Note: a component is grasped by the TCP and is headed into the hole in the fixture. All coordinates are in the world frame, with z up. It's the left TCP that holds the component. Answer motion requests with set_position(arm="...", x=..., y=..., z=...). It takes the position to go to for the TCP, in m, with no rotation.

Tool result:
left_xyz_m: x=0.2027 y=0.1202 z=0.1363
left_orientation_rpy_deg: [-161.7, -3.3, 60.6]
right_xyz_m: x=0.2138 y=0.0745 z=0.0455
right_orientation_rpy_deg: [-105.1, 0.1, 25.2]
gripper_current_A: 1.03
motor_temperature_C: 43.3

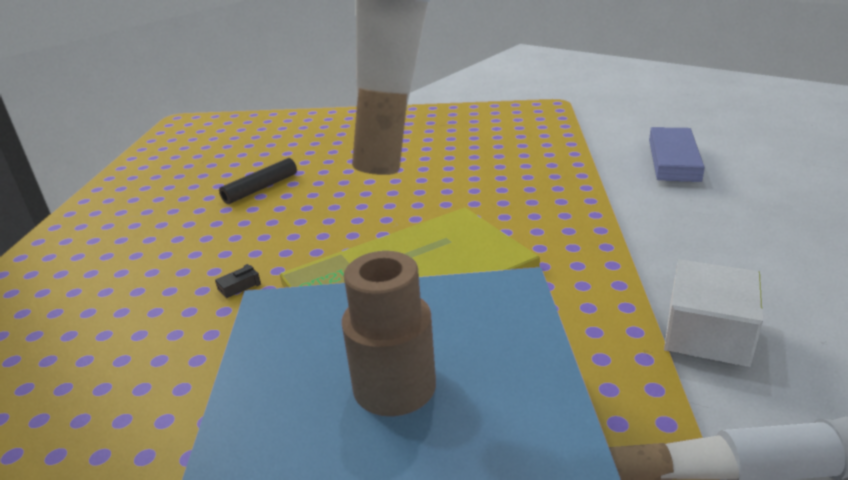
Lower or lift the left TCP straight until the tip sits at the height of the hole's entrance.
set_position(arm="left", x=0.2027, y=0.1202, z=0.1126)
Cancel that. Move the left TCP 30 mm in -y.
set_position(arm="left", x=0.2027, y=0.0902, z=0.1363)
